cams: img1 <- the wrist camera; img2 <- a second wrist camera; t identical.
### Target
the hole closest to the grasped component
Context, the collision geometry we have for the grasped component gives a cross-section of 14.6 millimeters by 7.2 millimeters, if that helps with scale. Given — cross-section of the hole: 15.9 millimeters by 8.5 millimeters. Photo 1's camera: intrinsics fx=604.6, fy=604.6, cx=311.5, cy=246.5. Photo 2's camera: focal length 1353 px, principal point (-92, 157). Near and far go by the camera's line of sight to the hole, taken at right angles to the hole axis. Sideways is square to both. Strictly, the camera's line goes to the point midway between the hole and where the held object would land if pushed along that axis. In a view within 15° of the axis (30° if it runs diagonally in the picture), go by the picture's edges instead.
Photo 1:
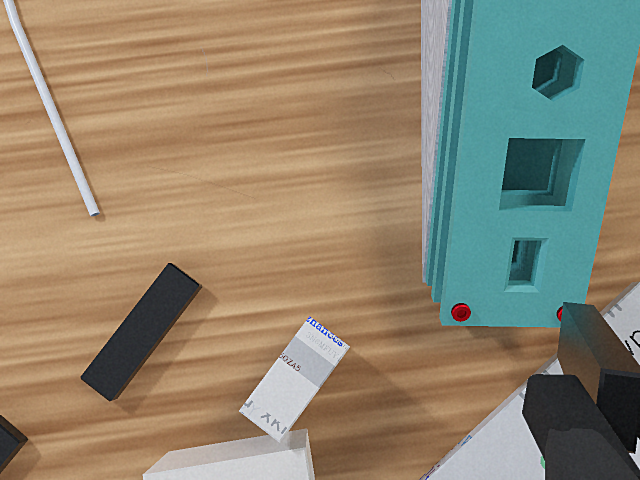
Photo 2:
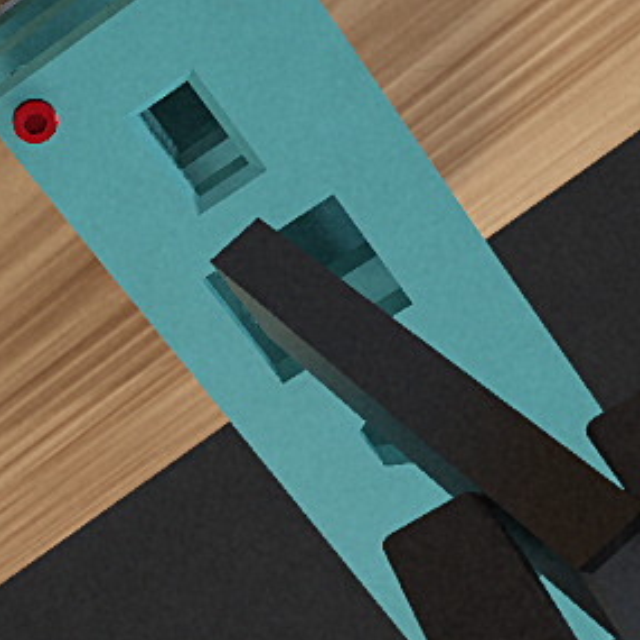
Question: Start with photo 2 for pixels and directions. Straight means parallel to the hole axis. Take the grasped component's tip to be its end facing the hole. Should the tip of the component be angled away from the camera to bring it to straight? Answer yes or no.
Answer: yes

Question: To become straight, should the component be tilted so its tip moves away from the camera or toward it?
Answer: It should be tilted so its tip moves away from the camera.

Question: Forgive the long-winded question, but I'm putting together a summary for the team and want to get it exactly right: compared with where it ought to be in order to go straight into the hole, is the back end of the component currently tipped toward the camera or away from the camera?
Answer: Away

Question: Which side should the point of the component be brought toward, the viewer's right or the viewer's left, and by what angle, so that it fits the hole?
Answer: The viewer's right, 18°

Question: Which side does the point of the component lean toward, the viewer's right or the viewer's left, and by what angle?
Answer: The viewer's left, 18°
